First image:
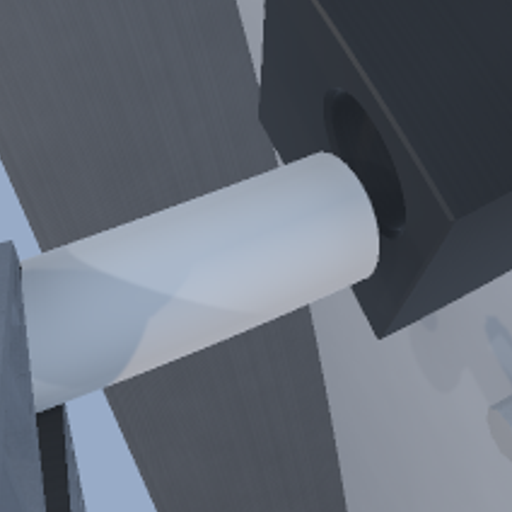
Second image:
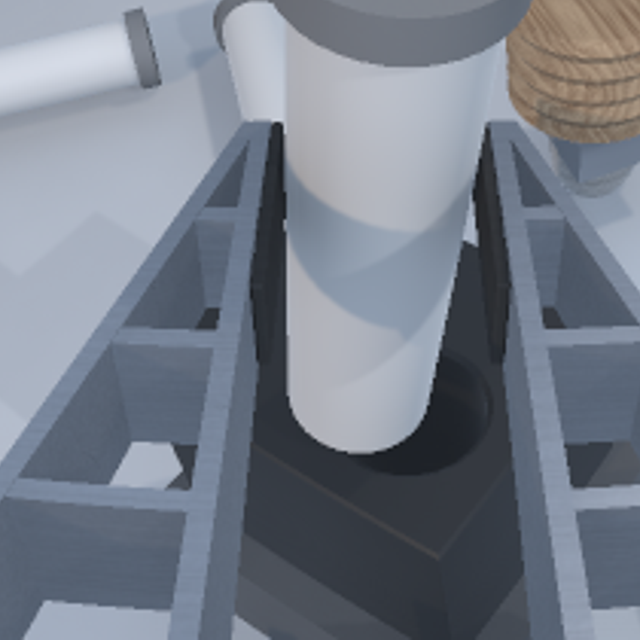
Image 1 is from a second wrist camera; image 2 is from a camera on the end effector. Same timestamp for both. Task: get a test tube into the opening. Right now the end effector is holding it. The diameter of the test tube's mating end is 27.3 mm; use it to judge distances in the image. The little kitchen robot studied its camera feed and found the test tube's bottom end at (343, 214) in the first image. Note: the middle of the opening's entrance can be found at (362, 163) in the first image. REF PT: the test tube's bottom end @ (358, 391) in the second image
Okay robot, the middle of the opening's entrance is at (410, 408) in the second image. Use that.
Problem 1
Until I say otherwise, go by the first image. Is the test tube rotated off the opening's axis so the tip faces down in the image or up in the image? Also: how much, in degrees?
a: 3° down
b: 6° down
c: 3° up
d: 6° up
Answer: a
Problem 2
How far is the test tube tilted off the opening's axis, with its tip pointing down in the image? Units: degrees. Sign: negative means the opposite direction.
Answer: 3
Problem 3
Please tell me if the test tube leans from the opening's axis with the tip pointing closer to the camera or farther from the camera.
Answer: farther
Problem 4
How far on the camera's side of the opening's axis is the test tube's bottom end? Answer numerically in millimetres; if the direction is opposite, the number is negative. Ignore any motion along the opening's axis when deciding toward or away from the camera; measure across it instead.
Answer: -6
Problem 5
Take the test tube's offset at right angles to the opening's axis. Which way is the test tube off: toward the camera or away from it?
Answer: Away from the camera, 6 mm.
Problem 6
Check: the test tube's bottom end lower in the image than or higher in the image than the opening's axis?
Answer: lower
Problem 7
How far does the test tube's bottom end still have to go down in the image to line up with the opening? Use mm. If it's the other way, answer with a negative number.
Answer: -8
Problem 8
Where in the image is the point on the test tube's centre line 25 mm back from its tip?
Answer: (238, 257)
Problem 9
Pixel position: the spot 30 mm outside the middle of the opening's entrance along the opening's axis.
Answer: (229, 225)
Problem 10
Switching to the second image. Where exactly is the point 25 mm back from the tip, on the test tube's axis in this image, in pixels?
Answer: (364, 331)
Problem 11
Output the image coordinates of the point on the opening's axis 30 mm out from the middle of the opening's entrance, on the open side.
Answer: (396, 319)
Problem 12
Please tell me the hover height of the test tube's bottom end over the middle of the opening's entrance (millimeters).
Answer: 6
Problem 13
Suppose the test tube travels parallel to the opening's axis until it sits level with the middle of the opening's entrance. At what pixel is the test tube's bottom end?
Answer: (362, 409)
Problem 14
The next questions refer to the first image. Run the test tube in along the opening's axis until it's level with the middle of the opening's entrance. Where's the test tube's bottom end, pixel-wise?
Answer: (369, 202)
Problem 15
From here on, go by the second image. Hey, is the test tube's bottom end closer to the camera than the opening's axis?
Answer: no
